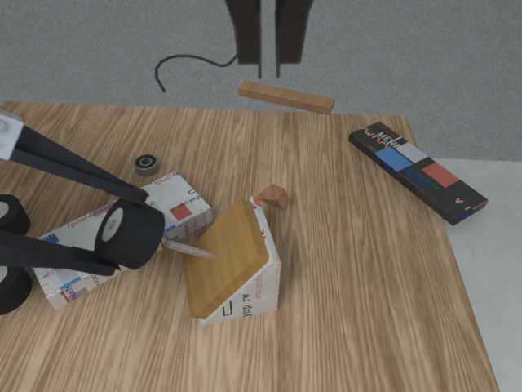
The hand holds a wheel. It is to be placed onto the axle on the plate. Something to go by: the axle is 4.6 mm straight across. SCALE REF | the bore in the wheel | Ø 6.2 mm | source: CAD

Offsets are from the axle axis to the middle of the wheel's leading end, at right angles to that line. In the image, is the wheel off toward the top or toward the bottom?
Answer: Bottom

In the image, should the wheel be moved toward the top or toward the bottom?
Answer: Top

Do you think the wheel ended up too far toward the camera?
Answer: Yes

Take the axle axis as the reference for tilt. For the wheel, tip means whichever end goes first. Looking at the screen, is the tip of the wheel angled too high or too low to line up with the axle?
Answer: Too low

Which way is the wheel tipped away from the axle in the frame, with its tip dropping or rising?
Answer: dropping

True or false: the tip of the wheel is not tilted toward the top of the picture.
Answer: True
